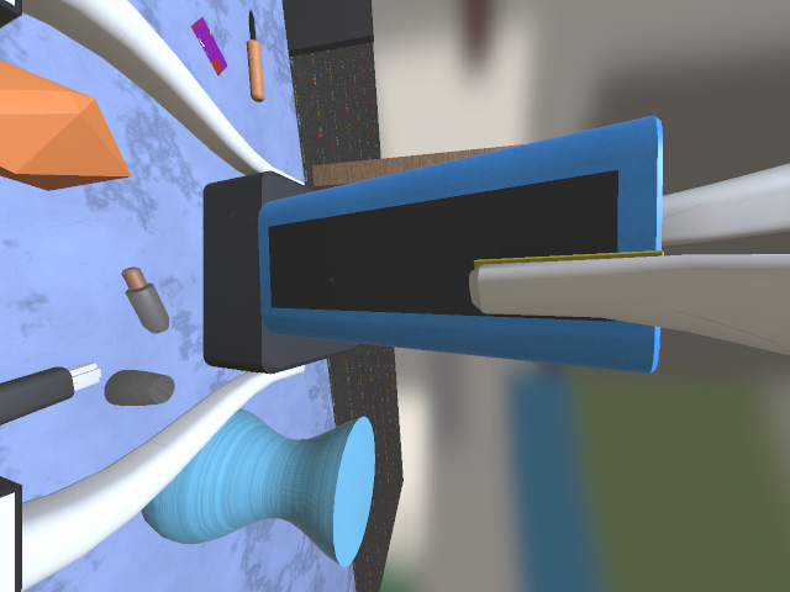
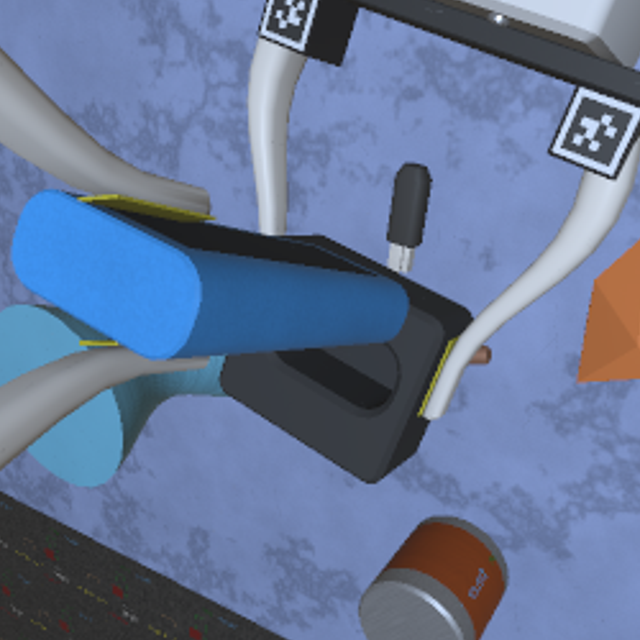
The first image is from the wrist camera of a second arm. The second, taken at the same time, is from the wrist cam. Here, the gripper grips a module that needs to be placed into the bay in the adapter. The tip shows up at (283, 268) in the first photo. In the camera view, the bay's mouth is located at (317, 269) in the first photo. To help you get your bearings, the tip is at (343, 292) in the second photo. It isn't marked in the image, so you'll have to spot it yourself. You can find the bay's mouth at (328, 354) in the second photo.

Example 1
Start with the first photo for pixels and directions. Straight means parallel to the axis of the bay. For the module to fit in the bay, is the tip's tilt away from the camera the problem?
Yes
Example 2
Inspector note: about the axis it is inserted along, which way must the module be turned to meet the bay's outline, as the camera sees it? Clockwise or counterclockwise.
clockwise
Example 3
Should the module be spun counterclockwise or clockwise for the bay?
Clockwise
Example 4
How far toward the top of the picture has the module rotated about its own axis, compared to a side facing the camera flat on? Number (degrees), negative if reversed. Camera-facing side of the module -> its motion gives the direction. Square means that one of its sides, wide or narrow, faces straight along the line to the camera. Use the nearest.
4
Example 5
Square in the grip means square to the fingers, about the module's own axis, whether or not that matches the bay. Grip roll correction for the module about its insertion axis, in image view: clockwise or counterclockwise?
counterclockwise
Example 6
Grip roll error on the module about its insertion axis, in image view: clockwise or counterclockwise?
clockwise
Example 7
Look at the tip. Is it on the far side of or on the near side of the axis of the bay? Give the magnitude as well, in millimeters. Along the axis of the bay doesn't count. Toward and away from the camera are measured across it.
19.2 mm to the near side
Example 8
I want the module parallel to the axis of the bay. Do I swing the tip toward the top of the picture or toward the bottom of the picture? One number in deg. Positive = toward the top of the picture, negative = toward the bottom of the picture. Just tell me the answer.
0
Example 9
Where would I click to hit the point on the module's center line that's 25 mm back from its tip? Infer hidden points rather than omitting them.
(349, 265)
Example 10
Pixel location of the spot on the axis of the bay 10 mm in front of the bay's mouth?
(341, 268)
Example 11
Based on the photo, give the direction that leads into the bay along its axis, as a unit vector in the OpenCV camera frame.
[-0.91, 0.00, 0.41]
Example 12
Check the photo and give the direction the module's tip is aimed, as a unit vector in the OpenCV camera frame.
[-0.85, -0.01, 0.53]
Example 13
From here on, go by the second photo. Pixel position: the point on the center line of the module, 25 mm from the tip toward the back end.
(297, 288)
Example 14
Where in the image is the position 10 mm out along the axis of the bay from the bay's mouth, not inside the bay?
(309, 361)
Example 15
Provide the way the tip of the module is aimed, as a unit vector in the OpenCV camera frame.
[0.38, -0.02, 0.92]
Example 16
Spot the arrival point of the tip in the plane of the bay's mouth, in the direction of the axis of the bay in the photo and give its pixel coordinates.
(347, 291)
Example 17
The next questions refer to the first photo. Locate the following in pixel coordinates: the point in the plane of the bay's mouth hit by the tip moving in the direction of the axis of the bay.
(277, 269)
